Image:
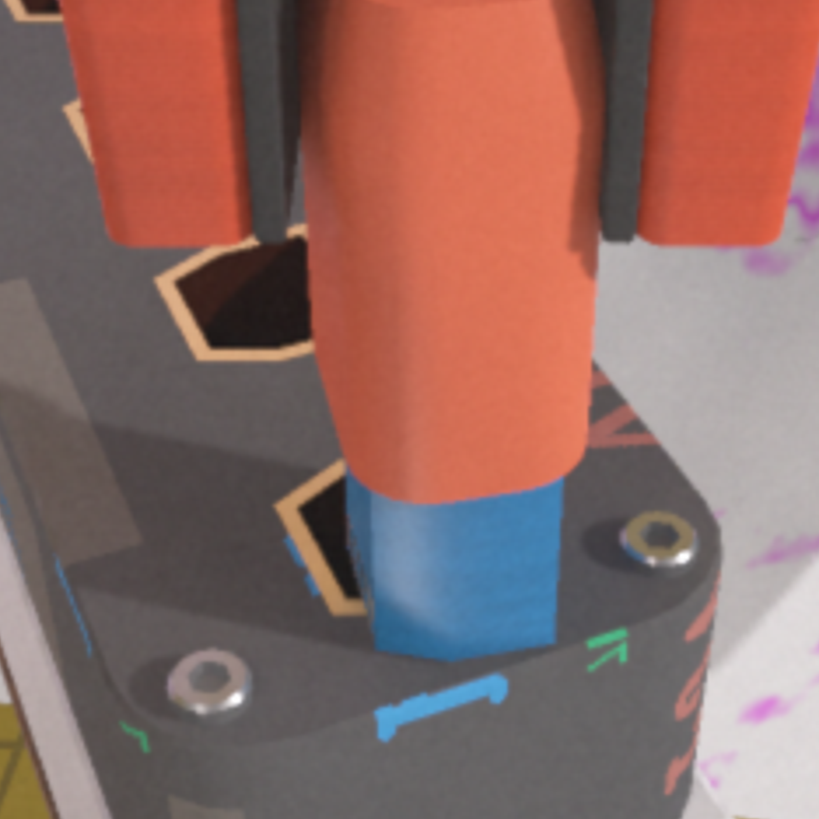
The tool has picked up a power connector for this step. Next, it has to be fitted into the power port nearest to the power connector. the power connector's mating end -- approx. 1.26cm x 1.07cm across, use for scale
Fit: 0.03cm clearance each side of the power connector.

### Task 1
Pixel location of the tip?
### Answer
[445, 587]
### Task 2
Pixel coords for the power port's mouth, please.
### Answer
[401, 529]
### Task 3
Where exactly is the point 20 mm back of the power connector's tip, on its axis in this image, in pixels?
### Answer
[445, 337]
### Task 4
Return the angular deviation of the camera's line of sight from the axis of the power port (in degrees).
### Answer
46
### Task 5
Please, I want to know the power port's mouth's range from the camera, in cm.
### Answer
12.1 cm
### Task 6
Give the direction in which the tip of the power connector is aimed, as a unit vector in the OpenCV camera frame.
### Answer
[0.00, 0.76, 0.65]
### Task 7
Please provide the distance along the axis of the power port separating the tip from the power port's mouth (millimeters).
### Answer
0.1
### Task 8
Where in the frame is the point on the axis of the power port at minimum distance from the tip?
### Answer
[401, 527]
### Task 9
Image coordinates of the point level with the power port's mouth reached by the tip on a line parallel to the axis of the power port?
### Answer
[445, 589]
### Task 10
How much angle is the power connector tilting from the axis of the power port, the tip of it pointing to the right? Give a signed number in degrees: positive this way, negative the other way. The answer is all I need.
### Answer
0
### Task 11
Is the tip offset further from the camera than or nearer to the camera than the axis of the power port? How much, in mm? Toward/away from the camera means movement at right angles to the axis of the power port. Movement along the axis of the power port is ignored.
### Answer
5.5 mm nearer
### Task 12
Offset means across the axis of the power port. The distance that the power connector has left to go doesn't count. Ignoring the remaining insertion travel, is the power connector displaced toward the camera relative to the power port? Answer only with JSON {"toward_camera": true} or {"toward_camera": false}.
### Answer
{"toward_camera": true}
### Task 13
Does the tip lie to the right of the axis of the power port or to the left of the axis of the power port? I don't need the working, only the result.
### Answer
right
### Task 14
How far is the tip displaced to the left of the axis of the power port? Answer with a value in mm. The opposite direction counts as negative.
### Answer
-2.8
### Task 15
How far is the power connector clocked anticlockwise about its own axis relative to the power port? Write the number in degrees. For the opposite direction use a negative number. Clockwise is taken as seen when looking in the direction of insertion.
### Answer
-11
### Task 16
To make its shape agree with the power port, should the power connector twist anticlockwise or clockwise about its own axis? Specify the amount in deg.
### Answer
11° anticlockwise
